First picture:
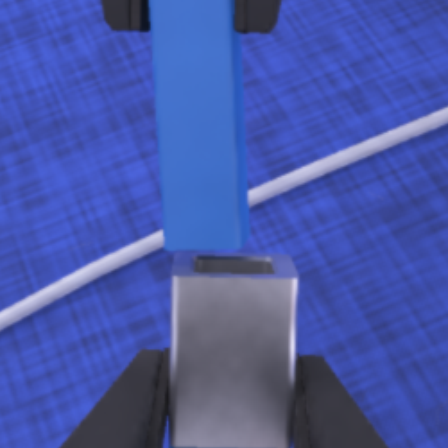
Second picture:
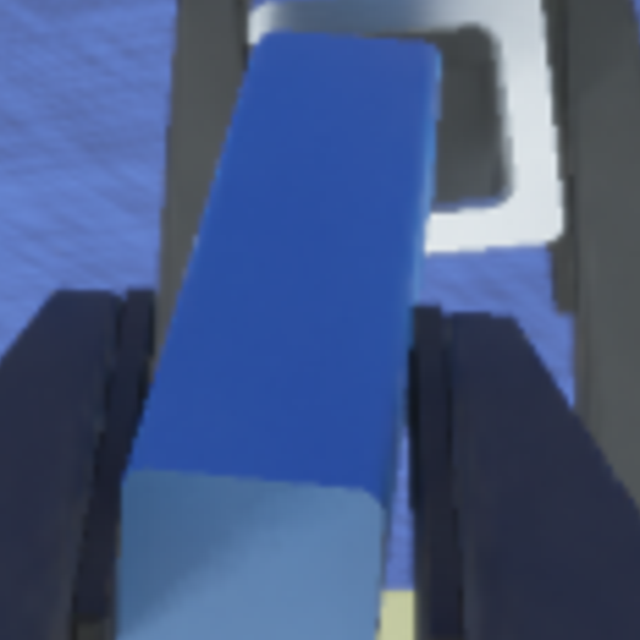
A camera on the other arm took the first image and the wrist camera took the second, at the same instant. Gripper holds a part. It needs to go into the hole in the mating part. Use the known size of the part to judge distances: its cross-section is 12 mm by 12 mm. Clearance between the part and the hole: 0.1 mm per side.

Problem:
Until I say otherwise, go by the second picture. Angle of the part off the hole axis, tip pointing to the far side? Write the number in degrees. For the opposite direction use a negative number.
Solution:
-0.3
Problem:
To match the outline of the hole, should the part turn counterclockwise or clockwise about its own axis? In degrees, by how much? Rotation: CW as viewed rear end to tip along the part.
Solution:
9.5 degrees counterclockwise
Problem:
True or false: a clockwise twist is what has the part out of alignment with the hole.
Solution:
True
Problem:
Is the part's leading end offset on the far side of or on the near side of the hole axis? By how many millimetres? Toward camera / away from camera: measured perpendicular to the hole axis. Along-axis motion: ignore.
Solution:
1.5 mm to the near side
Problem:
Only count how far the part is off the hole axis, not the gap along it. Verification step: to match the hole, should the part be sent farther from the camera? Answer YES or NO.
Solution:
YES
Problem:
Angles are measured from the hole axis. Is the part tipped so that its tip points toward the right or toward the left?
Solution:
Its tip points toward the right.
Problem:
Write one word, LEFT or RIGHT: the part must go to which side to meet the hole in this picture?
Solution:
RIGHT
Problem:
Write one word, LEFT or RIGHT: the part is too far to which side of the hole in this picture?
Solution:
LEFT
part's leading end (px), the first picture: [208, 242]
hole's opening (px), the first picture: [233, 264]
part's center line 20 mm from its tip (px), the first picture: [201, 113]
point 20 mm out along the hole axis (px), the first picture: [237, 135]
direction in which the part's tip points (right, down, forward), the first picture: [0.05, 0.98, 0.18]
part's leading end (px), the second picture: [343, 121]
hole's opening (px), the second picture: [407, 123]
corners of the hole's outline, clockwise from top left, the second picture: [303, 47], [491, 28], [509, 199], [325, 217]
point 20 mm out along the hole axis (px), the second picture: [413, 249]
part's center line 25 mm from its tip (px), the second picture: [309, 287]
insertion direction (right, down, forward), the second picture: [0.08, -0.31, 0.95]
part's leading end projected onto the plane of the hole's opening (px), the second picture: [343, 104]
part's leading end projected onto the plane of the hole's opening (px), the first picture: [207, 261]
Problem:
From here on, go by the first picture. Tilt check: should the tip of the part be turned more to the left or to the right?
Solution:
left
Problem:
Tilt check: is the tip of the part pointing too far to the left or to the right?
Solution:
right
